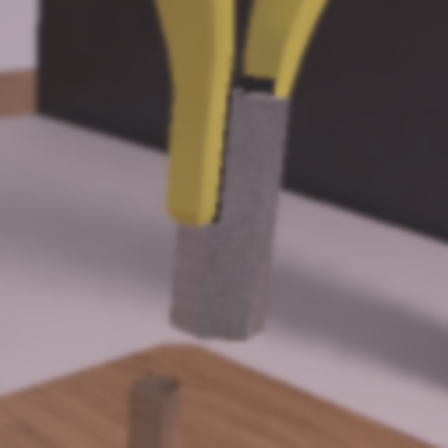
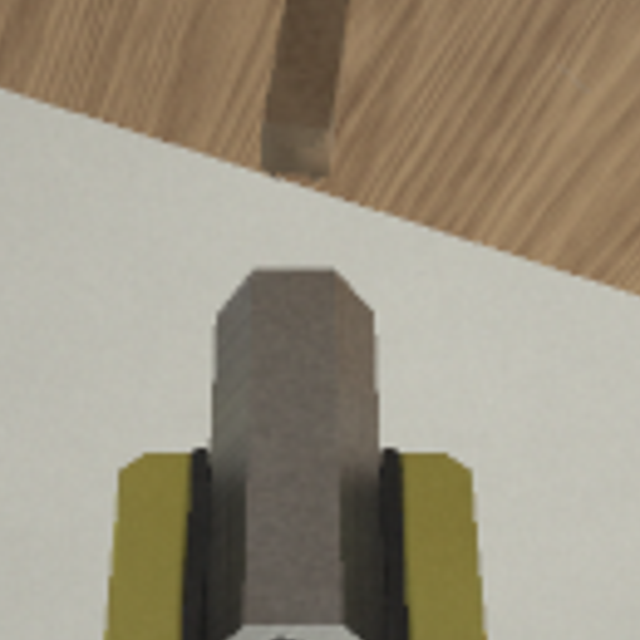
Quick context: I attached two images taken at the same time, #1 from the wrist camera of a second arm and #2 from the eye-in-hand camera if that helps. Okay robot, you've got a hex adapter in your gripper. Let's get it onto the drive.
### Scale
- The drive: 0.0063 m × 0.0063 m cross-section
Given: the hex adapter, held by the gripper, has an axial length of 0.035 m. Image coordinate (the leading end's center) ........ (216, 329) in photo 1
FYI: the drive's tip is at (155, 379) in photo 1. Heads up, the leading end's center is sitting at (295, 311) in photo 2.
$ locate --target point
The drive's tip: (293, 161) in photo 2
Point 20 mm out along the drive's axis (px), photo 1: (159, 256)
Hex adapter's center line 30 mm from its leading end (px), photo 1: (236, 129)
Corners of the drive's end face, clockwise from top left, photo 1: (132, 381), (148, 370), (177, 377), (162, 389)
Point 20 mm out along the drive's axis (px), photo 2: (266, 331)
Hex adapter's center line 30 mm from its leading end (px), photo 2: (294, 604)
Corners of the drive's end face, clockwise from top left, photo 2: (265, 138), (322, 143), (321, 183), (266, 178)
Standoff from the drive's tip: 10.0 mm
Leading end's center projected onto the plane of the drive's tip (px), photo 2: (306, 231)
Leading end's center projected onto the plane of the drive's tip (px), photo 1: (213, 390)

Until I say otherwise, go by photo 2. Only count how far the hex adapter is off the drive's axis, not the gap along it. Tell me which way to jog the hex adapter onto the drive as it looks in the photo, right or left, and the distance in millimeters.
Left, 2.2 millimeters

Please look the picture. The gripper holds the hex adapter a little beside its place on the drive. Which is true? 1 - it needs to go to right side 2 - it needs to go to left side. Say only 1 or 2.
2

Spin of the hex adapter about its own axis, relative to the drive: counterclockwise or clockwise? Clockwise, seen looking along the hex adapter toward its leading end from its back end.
Clockwise

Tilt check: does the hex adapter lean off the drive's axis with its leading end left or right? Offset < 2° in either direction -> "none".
Left

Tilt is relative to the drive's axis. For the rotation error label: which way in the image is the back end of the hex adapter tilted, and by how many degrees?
Right, 6°

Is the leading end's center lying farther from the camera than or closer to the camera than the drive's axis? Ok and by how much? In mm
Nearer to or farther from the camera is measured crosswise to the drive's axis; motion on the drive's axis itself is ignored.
Farther, 9.3 mm

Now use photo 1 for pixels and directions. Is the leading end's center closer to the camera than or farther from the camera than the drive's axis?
Closer

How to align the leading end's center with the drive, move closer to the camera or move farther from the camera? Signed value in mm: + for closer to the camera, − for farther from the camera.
-3.0
